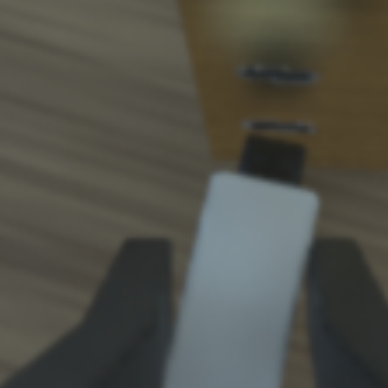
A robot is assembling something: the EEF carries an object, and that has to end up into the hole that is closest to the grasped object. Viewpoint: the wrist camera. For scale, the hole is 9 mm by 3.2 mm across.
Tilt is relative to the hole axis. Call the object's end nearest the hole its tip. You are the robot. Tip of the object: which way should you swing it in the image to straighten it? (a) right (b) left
b
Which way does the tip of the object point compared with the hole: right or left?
Right
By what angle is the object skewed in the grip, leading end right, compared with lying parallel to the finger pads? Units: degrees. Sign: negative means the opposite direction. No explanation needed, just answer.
13
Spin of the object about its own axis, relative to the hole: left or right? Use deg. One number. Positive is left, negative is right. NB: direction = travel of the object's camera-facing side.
-2
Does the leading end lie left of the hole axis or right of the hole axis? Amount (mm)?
0 mm
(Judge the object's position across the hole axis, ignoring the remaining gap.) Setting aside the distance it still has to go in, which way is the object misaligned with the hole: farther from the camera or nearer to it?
Nearer
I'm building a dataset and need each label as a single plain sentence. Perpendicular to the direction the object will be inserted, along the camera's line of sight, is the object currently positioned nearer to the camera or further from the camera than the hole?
It is positioned nearer to the camera.
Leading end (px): (277, 141)
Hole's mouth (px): (278, 126)
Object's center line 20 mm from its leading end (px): (242, 289)
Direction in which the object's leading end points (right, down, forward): [0.23, -0.87, 0.44]
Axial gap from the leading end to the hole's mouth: 3 mm
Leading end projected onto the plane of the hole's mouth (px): (278, 119)
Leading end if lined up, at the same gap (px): (277, 148)
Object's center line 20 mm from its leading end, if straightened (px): (265, 295)
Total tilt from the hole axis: 9°
